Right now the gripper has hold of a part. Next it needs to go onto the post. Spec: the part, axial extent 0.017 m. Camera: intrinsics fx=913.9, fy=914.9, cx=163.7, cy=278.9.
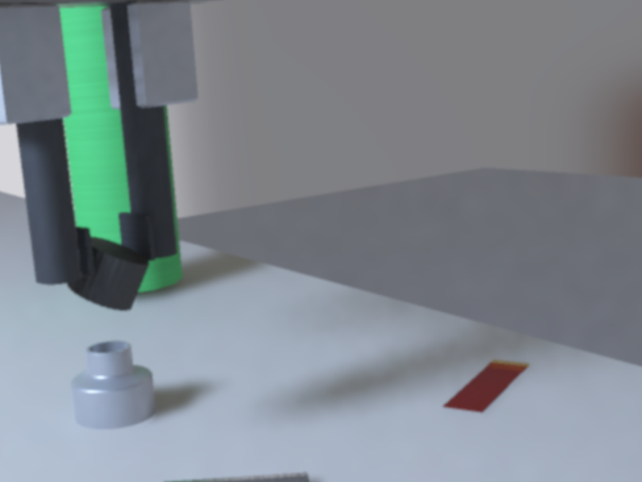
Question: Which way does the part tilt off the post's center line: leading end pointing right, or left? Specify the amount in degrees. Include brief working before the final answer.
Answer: Leading end at (99, 295)
10 mm back along its center line: (109, 269)
If it were straight, that would be at (96, 267)
The difference has a component of 13.2 px right
At about 2.95 px/mm, that's 13.2 / 2.95 = 4.5 mm
Its rear end leans asin(4.5 / 10) = 27° that way, so its leading end points left
Final answer: Left, 27°
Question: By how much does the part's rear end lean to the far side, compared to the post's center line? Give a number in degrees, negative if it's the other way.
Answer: -4
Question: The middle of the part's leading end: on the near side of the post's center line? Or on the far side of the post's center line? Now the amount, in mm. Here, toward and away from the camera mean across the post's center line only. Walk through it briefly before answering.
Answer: Leading end at (99, 295), post at (108, 347)
Gap along the axis ≈ 32.3 mm
Pushed straight on, it lands at (109, 385)
Its miss has a component of 37.8 px to the near side
Scale that way ≈ 0.8 px/mm
Offset = 37.8 / 0.8 = 47.2 mm
Final answer: Near side, 47.2 mm
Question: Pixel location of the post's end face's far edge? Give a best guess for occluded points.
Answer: (107, 340)
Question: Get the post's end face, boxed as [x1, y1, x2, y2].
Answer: [85, 340, 130, 354]
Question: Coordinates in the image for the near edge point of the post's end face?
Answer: (108, 353)
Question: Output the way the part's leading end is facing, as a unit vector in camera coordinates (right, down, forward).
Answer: [-0.37, 0.90, 0.22]
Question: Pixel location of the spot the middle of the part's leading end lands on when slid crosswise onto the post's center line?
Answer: (99, 268)
